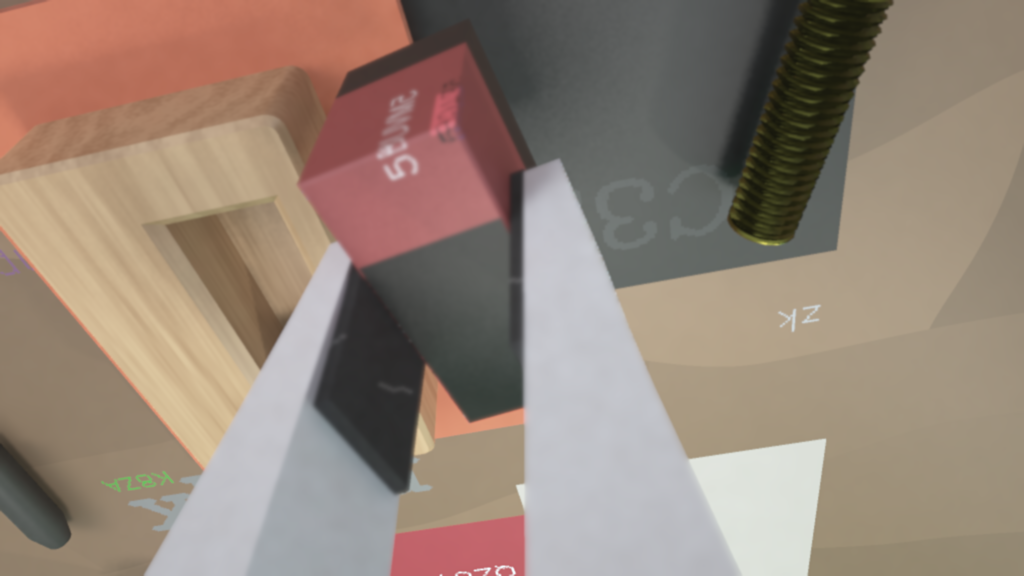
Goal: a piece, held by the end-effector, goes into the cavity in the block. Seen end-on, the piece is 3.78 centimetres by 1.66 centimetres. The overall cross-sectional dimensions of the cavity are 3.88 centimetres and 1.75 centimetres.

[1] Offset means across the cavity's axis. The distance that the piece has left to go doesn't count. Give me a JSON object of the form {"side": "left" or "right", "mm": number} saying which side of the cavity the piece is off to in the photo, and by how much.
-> {"side": "right", "mm": 24.5}
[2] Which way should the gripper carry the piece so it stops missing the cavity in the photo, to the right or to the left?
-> It should carry it to the left.
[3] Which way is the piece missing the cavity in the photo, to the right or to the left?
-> It's missing it to the right.
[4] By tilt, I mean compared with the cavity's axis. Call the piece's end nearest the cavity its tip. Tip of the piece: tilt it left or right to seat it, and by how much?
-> Left by 2.0°
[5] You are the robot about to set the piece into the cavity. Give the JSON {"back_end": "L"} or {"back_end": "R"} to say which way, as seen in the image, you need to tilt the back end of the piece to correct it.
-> {"back_end": "R"}
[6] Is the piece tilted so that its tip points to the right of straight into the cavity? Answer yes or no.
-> yes
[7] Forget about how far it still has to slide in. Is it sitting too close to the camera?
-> Yes
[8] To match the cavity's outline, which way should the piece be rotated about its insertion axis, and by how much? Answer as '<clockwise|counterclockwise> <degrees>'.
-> clockwise 10.9
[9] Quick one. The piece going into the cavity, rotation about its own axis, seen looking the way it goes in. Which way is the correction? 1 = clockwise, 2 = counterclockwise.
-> 1
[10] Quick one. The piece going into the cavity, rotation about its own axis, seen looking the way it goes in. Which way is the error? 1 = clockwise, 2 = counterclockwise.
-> 2
